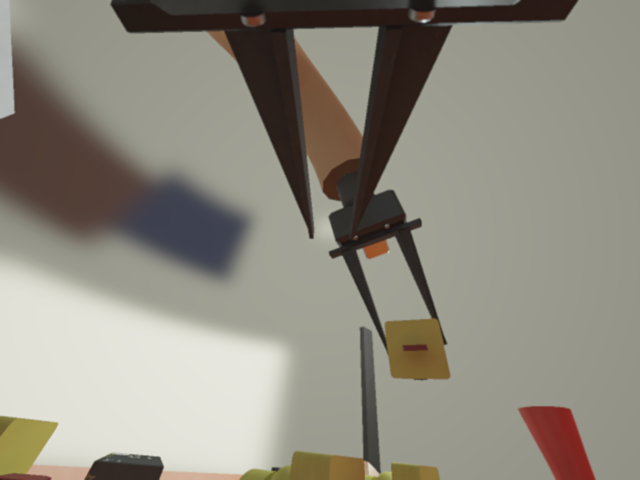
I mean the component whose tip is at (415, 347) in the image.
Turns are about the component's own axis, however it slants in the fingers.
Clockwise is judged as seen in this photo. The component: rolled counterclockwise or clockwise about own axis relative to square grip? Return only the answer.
Clockwise

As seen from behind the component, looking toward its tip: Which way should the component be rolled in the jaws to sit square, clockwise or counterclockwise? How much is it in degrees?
12° clockwise

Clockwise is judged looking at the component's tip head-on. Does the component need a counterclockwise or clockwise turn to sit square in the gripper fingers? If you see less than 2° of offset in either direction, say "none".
Counterclockwise

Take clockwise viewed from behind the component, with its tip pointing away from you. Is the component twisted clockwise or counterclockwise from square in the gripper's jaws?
Counterclockwise
